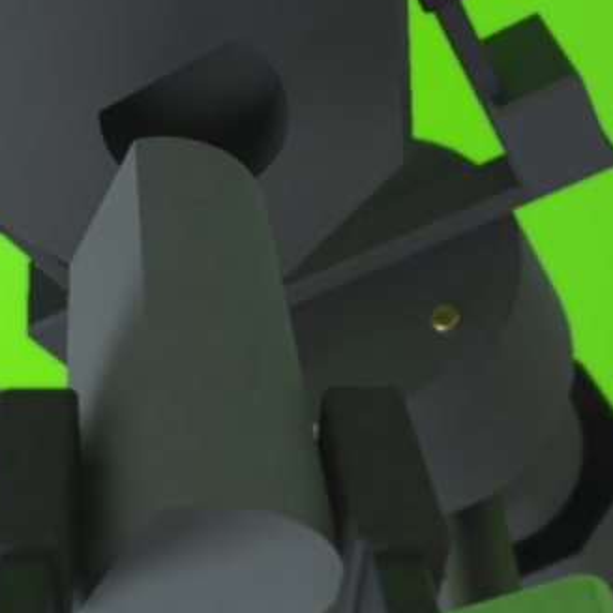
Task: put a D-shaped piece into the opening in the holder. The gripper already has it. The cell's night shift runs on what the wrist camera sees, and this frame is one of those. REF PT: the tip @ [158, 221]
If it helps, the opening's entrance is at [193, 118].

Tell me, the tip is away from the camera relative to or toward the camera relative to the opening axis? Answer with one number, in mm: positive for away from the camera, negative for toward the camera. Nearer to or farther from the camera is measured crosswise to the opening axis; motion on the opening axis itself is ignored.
3.5
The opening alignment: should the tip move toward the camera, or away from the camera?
Toward
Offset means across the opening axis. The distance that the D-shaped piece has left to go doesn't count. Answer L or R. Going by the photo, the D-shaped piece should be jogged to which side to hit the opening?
R
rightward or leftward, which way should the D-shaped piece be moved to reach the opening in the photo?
rightward
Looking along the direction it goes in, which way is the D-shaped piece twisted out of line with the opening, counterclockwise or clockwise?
It's twisted 35° counterclockwise out of line.
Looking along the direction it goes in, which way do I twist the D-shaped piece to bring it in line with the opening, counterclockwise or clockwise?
Twist it 35° clockwise.
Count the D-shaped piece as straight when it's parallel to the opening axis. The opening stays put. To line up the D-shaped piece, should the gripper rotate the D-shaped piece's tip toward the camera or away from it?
Rotate the tip 8° away from the camera.
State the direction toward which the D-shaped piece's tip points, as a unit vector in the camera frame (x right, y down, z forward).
[-0.05, -0.62, 0.79]
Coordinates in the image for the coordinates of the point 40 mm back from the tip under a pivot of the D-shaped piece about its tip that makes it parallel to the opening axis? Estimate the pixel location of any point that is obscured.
[138, 469]
